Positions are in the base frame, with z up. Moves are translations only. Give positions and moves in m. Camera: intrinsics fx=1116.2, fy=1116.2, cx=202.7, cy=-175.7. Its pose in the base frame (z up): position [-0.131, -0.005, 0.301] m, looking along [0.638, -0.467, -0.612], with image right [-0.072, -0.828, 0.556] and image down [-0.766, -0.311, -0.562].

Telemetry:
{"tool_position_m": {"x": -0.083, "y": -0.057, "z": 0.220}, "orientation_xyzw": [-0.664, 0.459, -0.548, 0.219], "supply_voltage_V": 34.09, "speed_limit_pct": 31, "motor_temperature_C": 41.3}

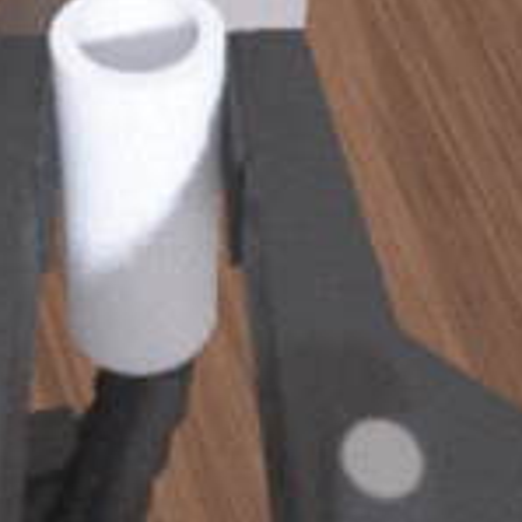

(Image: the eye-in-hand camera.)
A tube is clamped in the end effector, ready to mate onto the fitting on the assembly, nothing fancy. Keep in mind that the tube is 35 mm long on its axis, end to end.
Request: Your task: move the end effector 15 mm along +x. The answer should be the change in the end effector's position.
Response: {"x": 0.015, "y": 0.000, "z": 0.000}
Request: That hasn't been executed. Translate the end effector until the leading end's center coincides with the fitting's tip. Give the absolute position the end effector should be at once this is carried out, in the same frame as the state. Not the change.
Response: {"x": -0.086, "y": -0.061, "z": 0.217}
